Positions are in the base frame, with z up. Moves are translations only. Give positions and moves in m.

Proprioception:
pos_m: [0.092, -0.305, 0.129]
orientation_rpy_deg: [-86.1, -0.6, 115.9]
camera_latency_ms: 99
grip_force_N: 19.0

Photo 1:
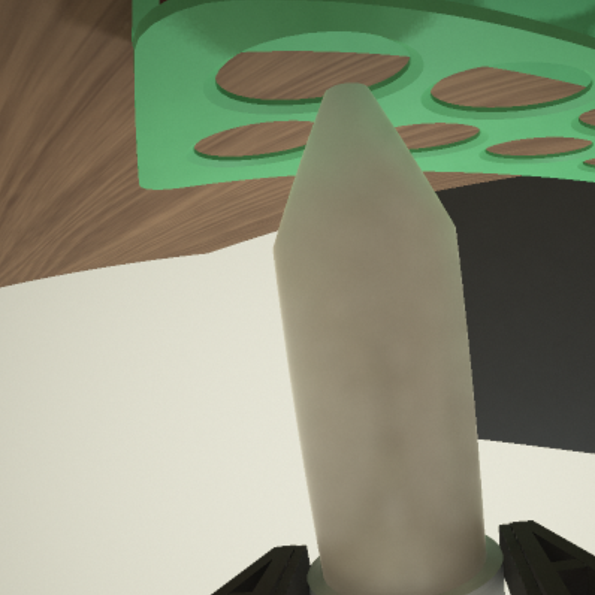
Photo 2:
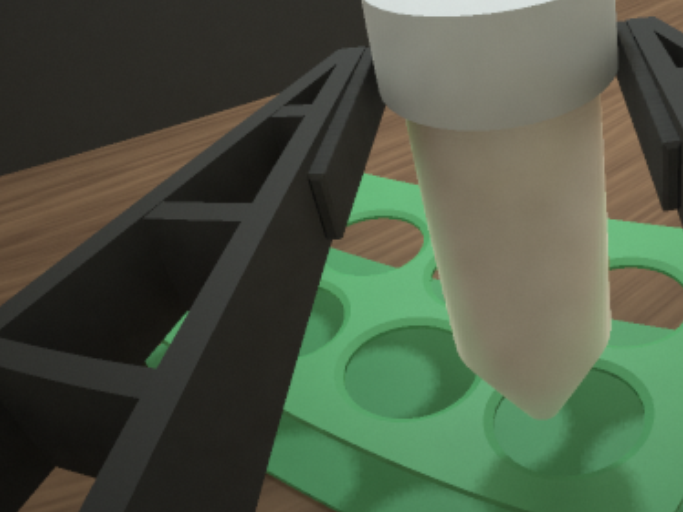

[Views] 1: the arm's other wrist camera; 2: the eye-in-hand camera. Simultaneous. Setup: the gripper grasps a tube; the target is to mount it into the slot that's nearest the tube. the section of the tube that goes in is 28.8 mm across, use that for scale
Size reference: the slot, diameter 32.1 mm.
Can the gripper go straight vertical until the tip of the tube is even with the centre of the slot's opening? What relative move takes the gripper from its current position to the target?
[0.000, 0.000, -0.003]
